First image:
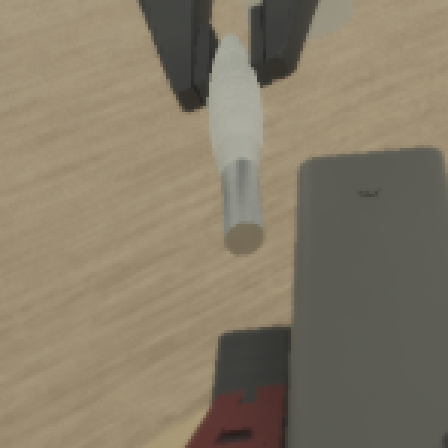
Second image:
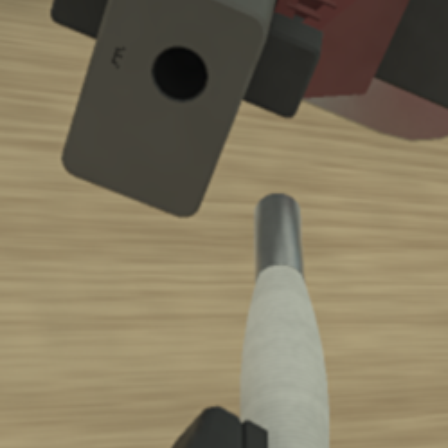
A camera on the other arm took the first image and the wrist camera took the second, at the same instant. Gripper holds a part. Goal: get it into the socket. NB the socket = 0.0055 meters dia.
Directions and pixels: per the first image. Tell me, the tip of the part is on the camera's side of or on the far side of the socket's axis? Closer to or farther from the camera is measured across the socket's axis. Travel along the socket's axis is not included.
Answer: Far side
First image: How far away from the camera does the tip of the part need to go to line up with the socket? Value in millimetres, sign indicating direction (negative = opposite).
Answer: -8.5
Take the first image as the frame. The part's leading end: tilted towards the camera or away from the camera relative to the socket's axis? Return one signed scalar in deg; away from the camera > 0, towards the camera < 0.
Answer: -6
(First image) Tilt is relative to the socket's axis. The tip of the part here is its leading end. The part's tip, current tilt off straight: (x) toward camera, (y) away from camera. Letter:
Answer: x
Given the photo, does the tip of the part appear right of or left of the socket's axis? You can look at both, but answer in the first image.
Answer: Left
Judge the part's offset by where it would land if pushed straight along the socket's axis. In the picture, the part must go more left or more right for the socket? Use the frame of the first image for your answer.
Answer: More right
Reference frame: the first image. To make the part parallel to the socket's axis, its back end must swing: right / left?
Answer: Right
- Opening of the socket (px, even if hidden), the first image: (364, 215)
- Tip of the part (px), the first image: (244, 239)
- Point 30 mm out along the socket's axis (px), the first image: (357, 53)
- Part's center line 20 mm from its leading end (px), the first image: (237, 140)
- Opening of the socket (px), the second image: (179, 74)
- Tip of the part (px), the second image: (277, 211)
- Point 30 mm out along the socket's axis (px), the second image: (127, 207)
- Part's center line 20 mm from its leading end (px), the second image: (281, 338)
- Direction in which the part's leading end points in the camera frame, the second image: [-0.02, -0.70, 0.72]
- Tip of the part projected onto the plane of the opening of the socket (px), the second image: (281, 186)
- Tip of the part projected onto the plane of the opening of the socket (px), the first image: (240, 280)
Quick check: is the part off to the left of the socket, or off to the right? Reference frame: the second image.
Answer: It's off to the right.
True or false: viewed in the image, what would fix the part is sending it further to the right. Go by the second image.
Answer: False
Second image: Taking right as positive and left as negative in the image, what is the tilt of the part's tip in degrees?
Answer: -7°
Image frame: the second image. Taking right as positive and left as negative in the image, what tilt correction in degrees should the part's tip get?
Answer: 7°
